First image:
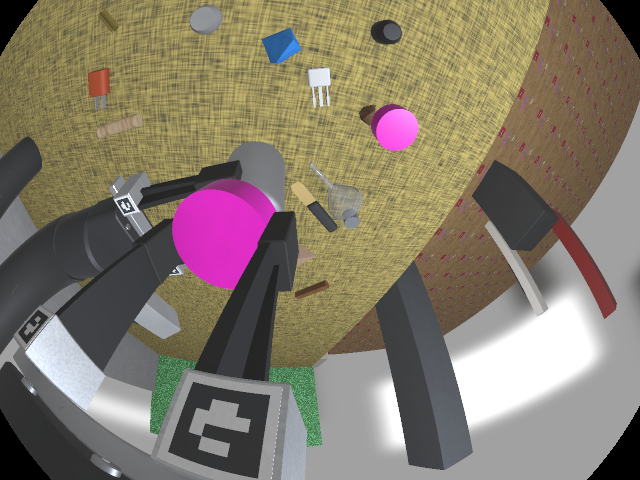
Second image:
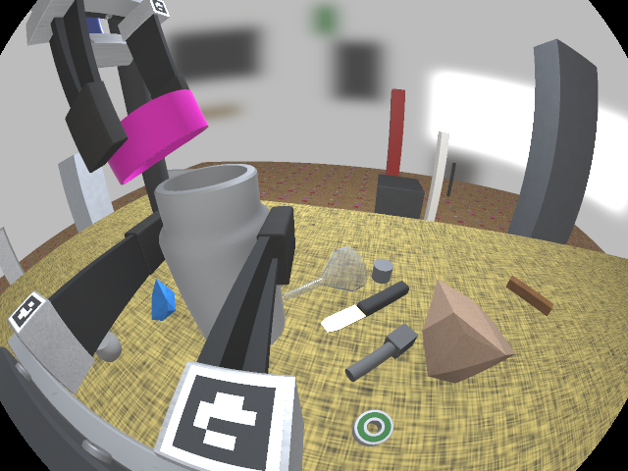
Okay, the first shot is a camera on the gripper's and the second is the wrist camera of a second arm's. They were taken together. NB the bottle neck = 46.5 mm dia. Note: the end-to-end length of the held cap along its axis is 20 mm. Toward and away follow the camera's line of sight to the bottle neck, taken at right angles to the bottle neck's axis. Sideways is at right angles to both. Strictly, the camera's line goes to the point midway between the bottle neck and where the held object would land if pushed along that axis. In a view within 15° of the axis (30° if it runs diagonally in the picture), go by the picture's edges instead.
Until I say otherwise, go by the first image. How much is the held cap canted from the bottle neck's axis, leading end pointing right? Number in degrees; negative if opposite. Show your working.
Leading end at (233, 226)
10 mm back along its center line: (226, 235)
If it were straight, that would be at (230, 240)
The difference has a component of 4.7 px left
At about 1.99 px/mm, that's 4.7 / 1.99 = 2.4 mm
Its back end leans asin(2.4 / 10) = 14° that way, so its leading end points right
Answer: 14
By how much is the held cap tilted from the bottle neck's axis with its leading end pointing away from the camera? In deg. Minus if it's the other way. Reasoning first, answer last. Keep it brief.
Leading end at (233, 226)
10 mm back along its center line: (226, 235)
If it were straight, that would be at (230, 240)
The difference has a component of 3.7 px toward the camera
At about 1.36 px/mm, that's 3.7 / 1.36 = 2.7 mm
Its back end leans asin(2.7 / 10) = 16° that way, so its leading end points away from the camera
Answer: 16
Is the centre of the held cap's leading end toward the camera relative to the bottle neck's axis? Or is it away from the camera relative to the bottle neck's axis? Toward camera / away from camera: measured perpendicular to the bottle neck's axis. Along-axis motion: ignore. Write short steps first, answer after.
The first image: leading end at (233, 226), bottle neck at (240, 241)
The second image: leading end at (164, 154), bottle neck at (204, 175)
Let g be the gap along the axis, d the offset away from the first image's camera, and s the offset to the right in the first image
s ≈ -6.1 mm
In the first image it looks -6.8 mm out along the axis: 0.75 g + 0.66 d + 0.02 s = -6.8
In the second image it looks 14.8 mm out along the axis: 0.98 g - 0.17 d + 0.12 s = 14.8
Solving: g = 11.8 mm, d = -23.5 mm
Answer: toward
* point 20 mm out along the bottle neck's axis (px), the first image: (236, 266)
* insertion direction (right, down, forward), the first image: [-0.10, -0.71, 0.69]
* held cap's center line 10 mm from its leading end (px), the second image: (154, 137)
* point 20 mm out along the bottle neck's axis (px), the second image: (198, 130)
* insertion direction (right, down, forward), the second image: [0.01, 0.88, 0.48]
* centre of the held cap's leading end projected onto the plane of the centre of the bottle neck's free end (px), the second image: (168, 177)
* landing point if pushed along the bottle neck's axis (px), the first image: (236, 211)
